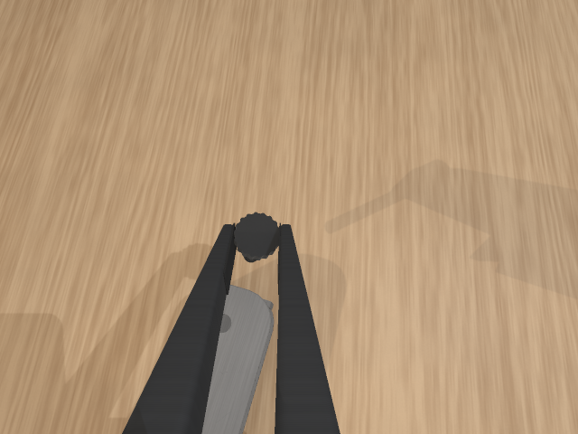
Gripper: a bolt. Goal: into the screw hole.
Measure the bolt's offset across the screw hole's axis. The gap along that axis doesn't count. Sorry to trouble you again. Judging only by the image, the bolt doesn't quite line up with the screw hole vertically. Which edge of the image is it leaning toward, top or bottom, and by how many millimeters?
Top, 33.0 mm
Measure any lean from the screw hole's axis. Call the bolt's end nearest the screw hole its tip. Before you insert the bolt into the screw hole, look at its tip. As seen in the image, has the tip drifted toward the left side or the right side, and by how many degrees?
The left side, 11.0 degrees
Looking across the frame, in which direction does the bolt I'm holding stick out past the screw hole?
To the right.
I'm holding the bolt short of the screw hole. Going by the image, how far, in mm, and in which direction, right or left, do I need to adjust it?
12.9 mm, left
